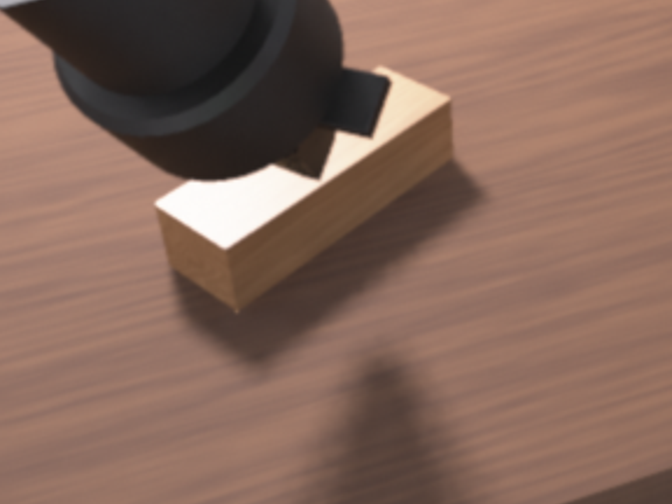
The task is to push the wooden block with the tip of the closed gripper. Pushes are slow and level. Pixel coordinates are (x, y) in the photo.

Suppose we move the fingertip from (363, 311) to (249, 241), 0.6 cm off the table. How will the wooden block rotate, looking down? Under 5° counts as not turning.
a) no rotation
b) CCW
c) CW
c
